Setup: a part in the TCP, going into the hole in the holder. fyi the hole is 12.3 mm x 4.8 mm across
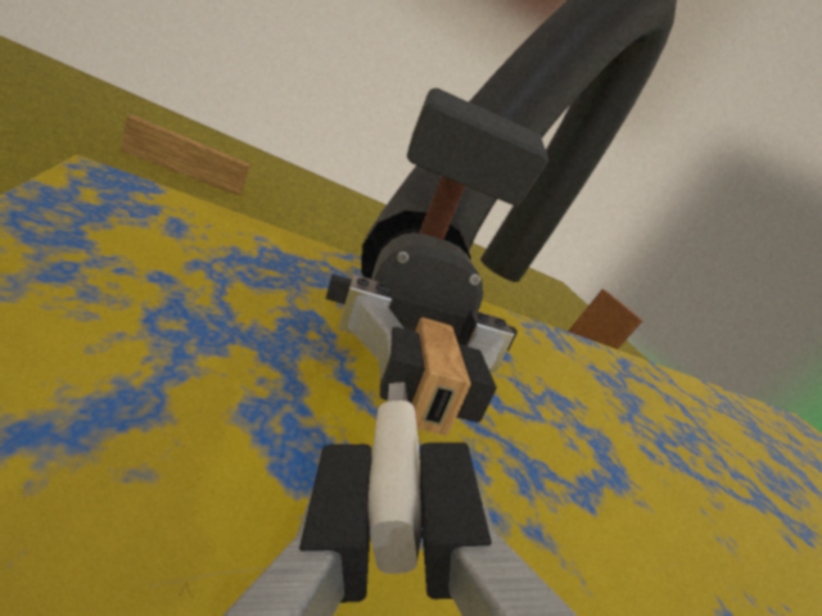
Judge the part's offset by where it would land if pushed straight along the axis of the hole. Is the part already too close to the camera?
Yes

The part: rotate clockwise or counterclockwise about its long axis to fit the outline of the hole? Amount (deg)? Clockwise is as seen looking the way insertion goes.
Clockwise, 23.9 degrees

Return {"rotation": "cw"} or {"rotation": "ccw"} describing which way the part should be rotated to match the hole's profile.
{"rotation": "cw"}

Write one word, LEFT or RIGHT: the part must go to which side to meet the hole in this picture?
RIGHT

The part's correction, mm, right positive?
12 mm

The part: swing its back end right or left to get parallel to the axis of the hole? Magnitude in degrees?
Right, 1.9 degrees

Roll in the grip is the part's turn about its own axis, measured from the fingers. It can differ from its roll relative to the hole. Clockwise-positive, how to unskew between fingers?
+6.2°

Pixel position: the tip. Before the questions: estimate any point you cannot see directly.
(399, 400)

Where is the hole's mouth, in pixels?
(438, 405)

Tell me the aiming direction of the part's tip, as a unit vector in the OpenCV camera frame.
[-0.01, -0.36, 0.93]

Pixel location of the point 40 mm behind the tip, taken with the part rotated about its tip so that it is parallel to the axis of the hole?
(402, 520)

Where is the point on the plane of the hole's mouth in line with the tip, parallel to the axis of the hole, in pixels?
(399, 395)

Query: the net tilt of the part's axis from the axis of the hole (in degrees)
2.4 degrees
